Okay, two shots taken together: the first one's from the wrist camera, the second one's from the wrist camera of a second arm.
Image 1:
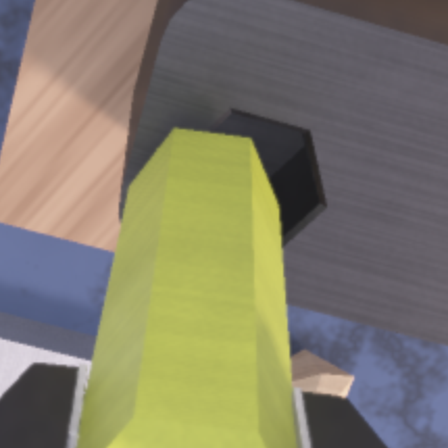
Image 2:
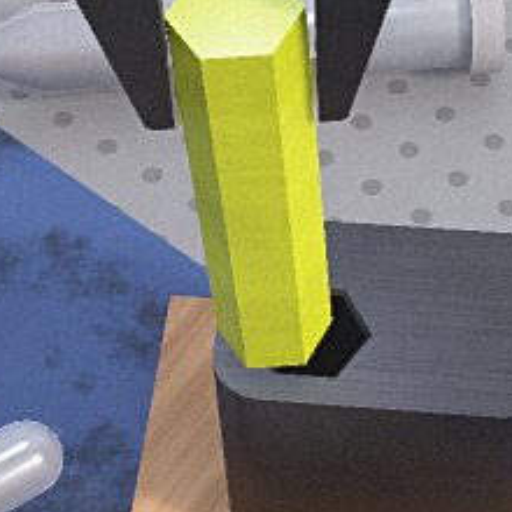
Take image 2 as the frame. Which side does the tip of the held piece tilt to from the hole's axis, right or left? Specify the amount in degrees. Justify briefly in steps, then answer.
Tip at (274, 324)
50 mm back along its center line: (251, 145)
If it were straight, that would be at (262, 139)
The difference has a component of 10.8 px left
At about 6.39 px/mm, that's 10.8 / 6.39 = 1.7 mm
Its tail end leans asin(1.7 / 50) = 2° that way, so its tip points right
Answer: Right, 2°
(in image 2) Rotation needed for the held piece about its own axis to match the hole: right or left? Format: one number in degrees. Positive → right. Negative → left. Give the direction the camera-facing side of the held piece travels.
-9
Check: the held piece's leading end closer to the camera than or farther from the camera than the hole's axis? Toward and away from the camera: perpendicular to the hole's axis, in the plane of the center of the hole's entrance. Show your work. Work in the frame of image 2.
Image 2: tip at (274, 324), hole at (309, 330)
Image 1: tip at (204, 196), hole at (249, 186)
Let g be the gap along the axis, d the offset away from image 2's camera, and s the offset to the right in image 2
s ≈ -6.3 mm
In image 2 it looks 1.3 mm out along the axis: 0.58 g + 0.82 d + 0.01 s = 1.3
In image 1 it looks 0.4 mm out along the axis: 0.31 g - 0.91 d + 0.26 s = 0.4
Solving: g = 3.7 mm, d = -1.0 mm
Answer: Closer
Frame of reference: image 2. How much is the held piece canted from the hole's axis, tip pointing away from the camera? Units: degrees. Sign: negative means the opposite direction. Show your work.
If it were straight, the held piece would be seen about 36° from end-on
It's seen about 34° from end-on
Its tail end leans 36 - 34 = 2° closer to the camera, so its tip points farther from the camera
Answer: 2
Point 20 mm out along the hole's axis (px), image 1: (256, 236)
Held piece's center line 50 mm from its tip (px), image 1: (193, 358)
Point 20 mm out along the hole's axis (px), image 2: (307, 263)
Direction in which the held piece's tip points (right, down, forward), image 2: [0.06, 0.56, 0.83]
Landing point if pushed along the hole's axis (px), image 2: (275, 336)
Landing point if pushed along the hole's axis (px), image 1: (203, 187)
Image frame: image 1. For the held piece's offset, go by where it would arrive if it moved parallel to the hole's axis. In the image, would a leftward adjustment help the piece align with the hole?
No
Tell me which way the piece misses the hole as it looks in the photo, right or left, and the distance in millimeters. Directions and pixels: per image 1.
Left, 6.3 millimeters
